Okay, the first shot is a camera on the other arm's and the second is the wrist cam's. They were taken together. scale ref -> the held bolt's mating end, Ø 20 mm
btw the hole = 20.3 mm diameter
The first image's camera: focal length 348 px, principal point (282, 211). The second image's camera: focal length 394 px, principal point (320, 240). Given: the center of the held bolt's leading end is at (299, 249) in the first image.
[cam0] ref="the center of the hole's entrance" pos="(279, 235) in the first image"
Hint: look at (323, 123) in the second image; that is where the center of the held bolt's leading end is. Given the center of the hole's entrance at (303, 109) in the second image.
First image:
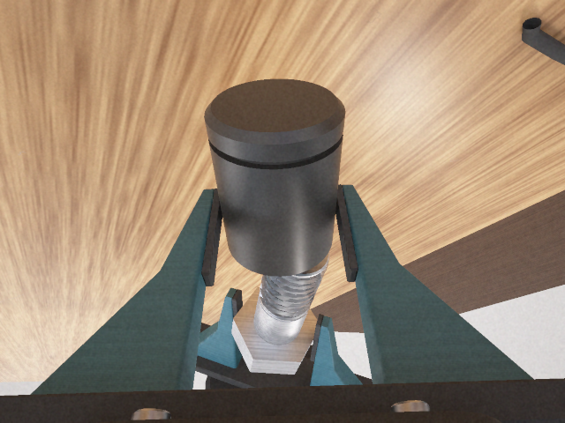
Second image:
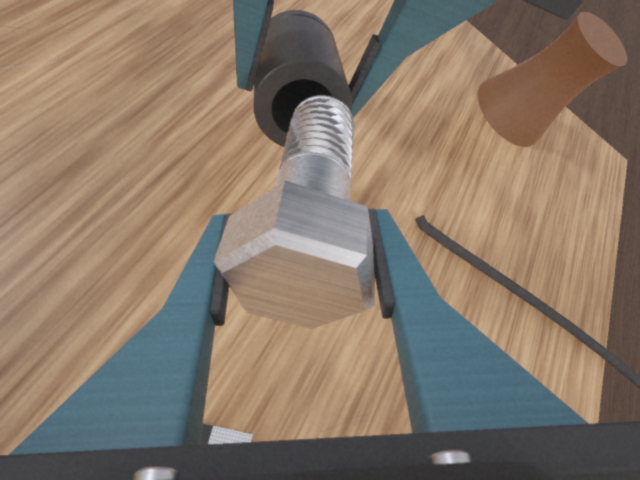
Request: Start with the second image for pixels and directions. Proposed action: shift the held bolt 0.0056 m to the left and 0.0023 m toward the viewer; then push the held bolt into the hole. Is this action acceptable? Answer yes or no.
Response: No. Tilt the held bolt's rear end 11° to the right, pivoting on its tip. Then make that move, and push it straight in.

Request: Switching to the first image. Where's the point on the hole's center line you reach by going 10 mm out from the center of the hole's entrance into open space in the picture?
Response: (280, 257)

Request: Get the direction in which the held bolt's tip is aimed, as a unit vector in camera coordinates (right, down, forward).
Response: [0.15, -0.69, -0.70]

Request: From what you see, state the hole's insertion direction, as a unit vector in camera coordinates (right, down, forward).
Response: [-0.02, -0.76, -0.65]

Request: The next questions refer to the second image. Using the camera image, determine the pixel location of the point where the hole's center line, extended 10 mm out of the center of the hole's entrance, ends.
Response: (305, 127)

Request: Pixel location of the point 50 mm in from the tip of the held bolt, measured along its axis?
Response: (303, 245)

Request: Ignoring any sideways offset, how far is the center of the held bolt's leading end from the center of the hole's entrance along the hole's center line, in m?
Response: 0.0057 m

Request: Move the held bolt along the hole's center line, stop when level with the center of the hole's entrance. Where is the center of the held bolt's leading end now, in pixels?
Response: (321, 113)

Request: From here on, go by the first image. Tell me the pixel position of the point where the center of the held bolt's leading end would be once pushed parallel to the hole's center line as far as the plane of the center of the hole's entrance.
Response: (299, 236)

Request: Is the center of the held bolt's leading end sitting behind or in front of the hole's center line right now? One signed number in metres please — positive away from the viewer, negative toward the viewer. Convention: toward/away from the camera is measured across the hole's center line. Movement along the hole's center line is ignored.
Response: -0.0004
